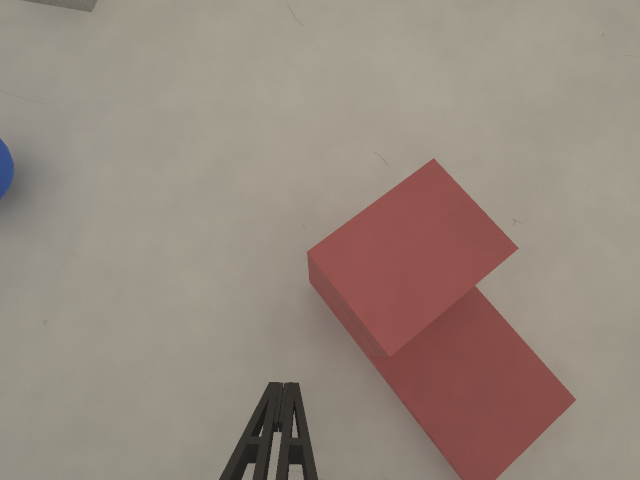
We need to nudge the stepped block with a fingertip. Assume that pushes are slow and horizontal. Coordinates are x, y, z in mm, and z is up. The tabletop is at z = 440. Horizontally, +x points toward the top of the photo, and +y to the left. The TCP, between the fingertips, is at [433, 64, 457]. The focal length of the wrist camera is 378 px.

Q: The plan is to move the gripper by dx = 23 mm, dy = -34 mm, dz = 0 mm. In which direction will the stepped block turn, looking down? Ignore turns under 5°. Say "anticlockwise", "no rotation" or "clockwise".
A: no rotation

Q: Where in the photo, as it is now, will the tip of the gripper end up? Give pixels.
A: [373, 323]
